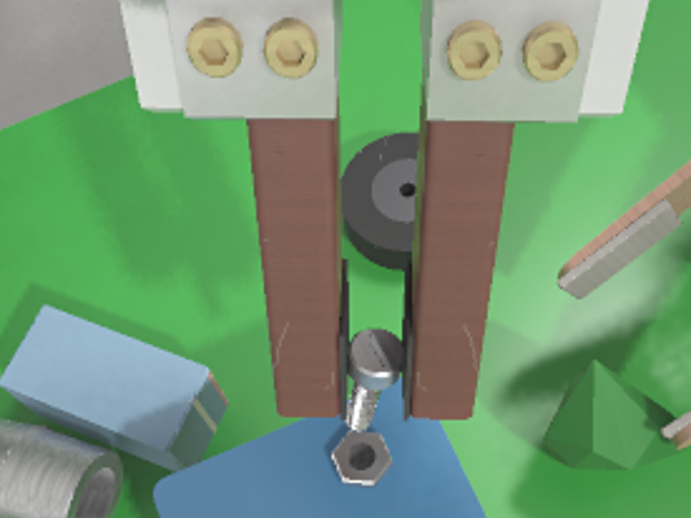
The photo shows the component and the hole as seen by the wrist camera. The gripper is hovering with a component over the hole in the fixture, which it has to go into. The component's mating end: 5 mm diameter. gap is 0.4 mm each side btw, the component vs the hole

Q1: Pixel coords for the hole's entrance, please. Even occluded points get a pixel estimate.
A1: (361, 456)
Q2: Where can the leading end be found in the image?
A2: (358, 419)
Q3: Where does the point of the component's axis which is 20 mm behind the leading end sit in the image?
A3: (374, 361)
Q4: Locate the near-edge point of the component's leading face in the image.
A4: (361, 431)
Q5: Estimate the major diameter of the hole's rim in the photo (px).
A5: 28 px
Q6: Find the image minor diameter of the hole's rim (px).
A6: 27 px
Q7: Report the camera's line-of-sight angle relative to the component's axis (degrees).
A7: 30°
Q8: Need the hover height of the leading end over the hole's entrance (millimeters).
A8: 15.3 mm
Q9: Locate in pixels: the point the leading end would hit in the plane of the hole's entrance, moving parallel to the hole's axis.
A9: (363, 444)
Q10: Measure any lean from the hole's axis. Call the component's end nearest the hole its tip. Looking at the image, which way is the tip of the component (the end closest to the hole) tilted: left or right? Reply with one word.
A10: left
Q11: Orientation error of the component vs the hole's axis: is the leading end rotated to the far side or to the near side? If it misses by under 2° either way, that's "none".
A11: near side
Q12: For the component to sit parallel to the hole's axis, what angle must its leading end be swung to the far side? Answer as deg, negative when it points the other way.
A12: 6
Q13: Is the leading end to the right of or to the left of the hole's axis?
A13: right
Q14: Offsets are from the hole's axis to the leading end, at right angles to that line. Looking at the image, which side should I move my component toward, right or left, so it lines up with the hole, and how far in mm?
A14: Left, 1.0 mm
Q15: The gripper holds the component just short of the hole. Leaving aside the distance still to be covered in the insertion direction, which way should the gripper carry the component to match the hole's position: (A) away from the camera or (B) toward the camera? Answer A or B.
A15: B
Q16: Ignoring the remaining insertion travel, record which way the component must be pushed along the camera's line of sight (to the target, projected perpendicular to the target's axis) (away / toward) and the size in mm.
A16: Toward, 2.3 mm
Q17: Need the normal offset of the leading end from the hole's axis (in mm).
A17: 2.5 mm
